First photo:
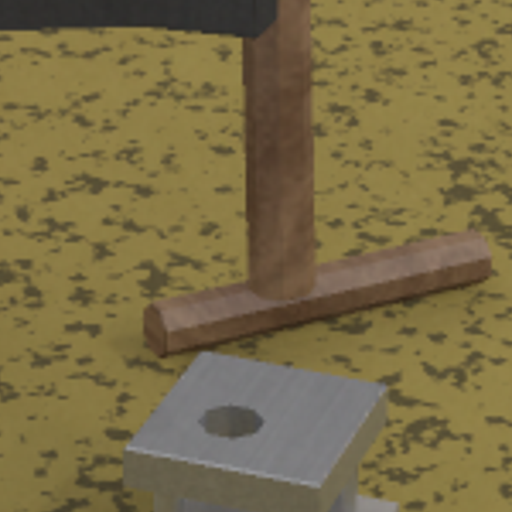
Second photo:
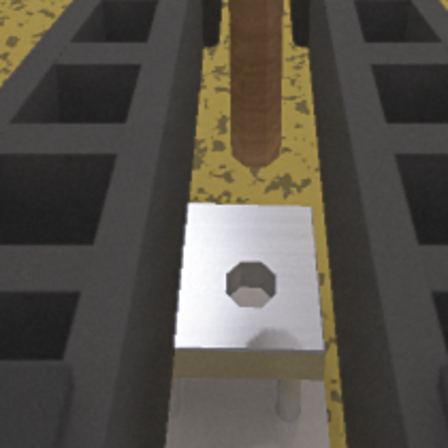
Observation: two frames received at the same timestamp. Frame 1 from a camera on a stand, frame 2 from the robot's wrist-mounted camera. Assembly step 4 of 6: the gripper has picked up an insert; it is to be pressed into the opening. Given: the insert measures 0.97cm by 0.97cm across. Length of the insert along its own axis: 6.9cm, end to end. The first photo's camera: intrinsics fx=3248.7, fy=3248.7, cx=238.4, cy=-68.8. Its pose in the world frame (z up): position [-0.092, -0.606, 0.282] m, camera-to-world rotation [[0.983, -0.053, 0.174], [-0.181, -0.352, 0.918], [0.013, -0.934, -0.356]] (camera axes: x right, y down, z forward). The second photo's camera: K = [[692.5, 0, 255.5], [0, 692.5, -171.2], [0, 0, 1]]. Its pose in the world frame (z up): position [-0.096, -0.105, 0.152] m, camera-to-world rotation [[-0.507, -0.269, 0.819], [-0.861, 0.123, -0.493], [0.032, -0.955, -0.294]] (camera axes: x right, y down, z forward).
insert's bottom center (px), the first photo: [282, 289]
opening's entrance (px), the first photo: [231, 421]
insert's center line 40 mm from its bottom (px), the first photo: [276, 46]
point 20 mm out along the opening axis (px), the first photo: [232, 308]
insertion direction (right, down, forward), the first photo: [-0.01, 0.93, 0.36]
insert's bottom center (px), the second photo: [256, 148]
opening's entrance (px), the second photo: [251, 283]
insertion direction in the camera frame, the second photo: [-0.03, 0.96, 0.29]
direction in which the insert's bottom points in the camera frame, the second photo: [0.00, 0.94, 0.34]
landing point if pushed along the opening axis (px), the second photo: [252, 247]
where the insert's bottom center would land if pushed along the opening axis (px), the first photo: [279, 431]

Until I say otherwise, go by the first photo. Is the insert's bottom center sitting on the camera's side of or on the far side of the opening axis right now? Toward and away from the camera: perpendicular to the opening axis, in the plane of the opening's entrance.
camera's side

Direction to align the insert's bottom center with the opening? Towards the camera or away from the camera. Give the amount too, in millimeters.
away, 3 mm

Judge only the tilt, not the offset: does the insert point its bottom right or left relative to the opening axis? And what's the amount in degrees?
right, 2°

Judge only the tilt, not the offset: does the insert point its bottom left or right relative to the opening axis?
right

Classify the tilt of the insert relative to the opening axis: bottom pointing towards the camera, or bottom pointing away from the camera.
towards

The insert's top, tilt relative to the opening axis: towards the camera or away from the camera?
away

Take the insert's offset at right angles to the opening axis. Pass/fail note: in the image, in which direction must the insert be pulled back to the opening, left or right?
Left

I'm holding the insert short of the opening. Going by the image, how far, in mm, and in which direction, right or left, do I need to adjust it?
8 mm, left

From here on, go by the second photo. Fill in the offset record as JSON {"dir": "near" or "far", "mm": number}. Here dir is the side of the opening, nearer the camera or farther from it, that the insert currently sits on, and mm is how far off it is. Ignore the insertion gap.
{"dir": "far", "mm": 8}

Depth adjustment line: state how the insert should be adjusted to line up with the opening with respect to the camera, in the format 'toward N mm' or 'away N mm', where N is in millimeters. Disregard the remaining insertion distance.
toward 8 mm
